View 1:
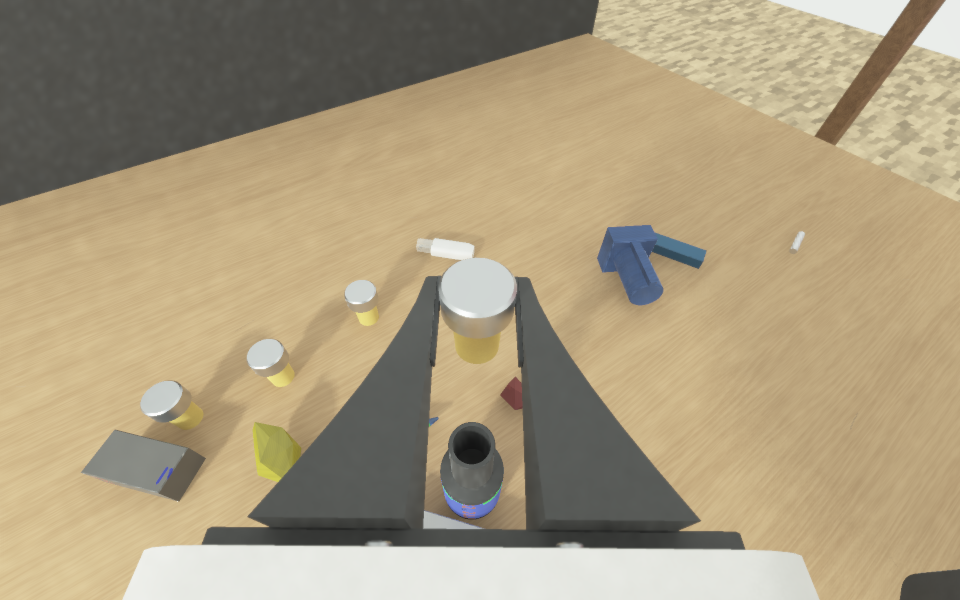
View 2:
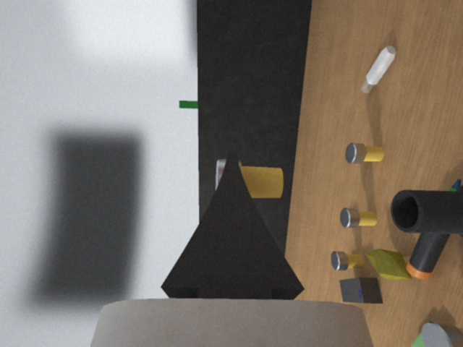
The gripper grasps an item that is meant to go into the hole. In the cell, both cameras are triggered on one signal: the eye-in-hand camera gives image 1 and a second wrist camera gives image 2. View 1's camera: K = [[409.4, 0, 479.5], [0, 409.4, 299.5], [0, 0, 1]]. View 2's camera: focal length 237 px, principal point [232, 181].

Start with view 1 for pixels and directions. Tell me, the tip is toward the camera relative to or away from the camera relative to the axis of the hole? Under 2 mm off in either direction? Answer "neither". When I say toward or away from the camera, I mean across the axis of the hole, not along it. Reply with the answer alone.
away

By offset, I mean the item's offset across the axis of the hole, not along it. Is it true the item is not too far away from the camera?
No

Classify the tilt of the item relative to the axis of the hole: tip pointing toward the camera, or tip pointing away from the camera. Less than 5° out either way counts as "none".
none
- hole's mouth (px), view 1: [471, 444]
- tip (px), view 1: [477, 344]
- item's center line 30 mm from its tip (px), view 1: [477, 295]
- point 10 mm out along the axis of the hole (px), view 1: [471, 437]
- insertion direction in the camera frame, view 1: [-0.01, 0.62, 0.79]
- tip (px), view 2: [279, 182]
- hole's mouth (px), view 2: [404, 211]
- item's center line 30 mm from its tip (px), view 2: [227, 181]
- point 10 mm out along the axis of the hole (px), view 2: [386, 210]
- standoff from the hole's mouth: 66 mm
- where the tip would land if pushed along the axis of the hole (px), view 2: [395, 185]
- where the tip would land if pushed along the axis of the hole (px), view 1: [476, 413]
